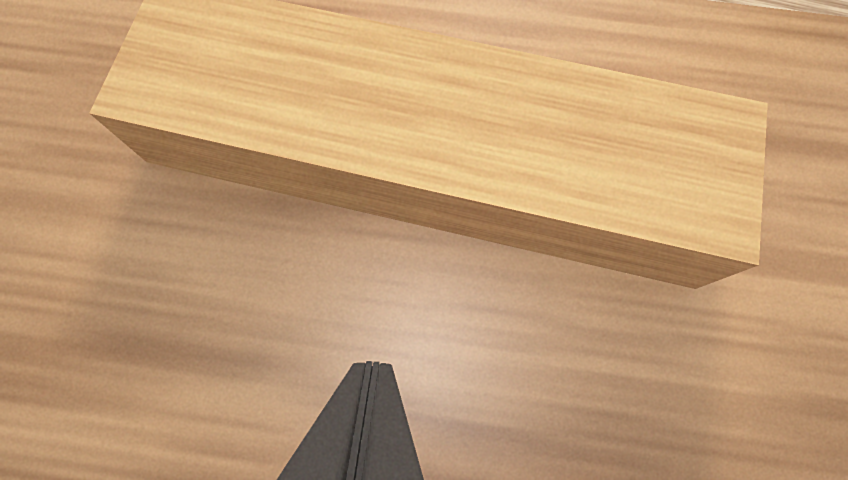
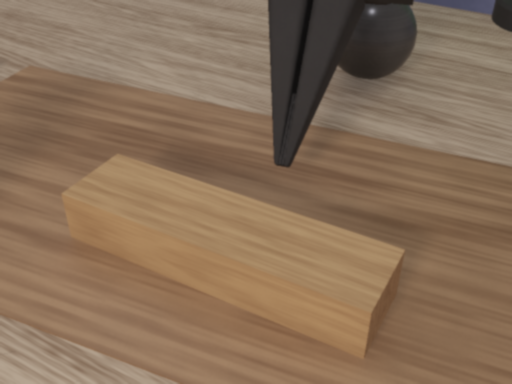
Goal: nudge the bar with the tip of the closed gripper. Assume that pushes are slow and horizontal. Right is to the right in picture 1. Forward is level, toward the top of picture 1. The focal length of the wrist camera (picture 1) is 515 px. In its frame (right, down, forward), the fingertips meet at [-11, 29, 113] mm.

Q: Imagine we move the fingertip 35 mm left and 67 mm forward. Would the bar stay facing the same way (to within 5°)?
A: No.

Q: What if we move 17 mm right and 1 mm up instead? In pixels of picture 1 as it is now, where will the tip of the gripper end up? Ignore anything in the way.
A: [450, 372]

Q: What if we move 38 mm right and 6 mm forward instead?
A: [545, 345]

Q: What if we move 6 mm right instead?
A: [400, 372]

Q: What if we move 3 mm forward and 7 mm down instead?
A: [376, 359]

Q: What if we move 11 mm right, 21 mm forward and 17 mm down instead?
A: [421, 293]
